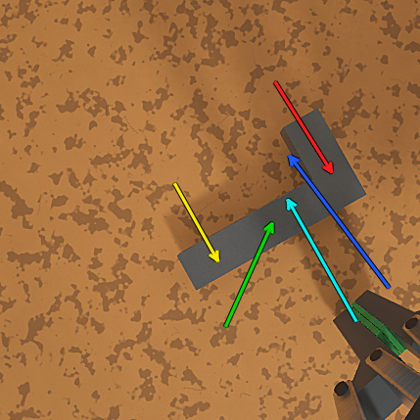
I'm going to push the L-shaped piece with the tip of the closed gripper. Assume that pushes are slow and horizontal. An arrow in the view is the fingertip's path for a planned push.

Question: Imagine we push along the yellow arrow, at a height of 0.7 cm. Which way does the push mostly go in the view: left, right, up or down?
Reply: down

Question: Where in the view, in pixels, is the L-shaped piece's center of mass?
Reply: [280, 205]

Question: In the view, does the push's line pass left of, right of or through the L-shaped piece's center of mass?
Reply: Left of it

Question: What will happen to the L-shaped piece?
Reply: It slides, and turns counterclockwise by about 15° (seen from above).
